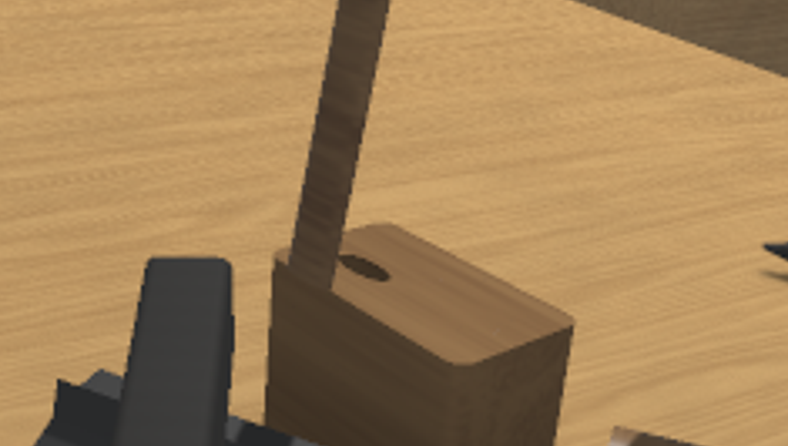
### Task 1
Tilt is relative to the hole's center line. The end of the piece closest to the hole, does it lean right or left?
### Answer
It leans left.

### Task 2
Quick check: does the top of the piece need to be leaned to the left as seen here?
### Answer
Yes.

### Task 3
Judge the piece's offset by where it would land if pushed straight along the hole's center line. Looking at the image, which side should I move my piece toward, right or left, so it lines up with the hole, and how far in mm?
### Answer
Right, 12.4 mm

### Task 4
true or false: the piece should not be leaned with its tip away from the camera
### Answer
false

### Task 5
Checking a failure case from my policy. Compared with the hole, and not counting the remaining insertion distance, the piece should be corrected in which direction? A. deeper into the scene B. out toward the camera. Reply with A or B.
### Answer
A

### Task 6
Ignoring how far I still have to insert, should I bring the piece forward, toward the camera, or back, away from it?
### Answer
I should bring it back.

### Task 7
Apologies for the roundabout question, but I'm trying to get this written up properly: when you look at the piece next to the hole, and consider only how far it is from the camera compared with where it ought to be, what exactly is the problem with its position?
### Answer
It's too close to the camera
